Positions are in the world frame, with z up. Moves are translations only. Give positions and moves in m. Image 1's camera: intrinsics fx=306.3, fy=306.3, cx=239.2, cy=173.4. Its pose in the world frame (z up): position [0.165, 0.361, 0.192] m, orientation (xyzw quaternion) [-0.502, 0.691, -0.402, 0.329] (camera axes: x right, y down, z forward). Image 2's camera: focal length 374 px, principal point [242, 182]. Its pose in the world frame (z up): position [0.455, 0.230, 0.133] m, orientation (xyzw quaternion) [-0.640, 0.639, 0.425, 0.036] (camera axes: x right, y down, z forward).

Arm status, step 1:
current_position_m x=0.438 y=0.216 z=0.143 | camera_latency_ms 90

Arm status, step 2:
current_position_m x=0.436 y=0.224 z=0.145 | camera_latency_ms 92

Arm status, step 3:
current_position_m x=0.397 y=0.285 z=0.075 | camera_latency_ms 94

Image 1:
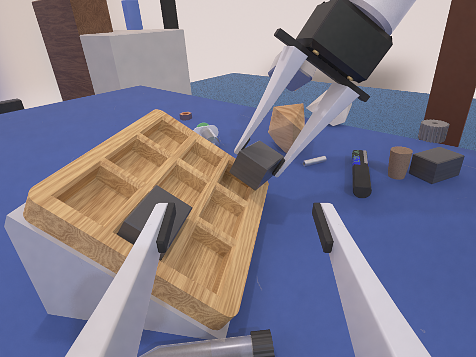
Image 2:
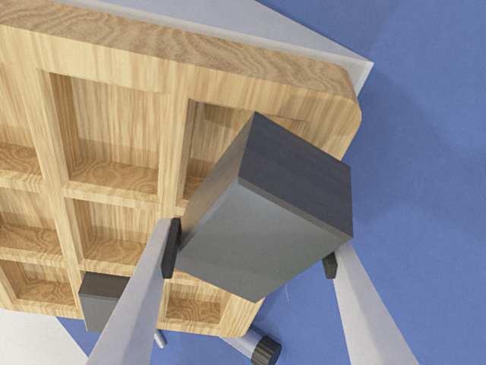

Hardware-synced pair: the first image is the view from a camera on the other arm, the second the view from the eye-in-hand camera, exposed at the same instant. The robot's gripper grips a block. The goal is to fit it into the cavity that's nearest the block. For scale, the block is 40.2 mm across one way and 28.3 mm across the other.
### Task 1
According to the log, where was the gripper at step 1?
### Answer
x=0.438 y=0.216 z=0.143
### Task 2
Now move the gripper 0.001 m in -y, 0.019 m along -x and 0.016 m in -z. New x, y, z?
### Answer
x=0.378 y=0.284 z=0.059
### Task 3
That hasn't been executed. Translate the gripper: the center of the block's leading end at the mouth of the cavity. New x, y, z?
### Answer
x=0.397 y=0.297 z=0.072
